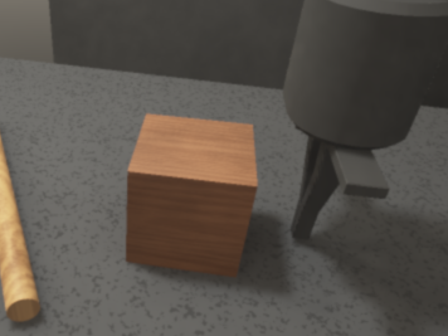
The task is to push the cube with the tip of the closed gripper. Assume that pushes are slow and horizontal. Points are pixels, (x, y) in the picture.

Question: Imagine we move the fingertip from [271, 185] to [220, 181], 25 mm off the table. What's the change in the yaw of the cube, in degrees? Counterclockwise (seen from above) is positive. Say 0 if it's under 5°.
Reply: 11
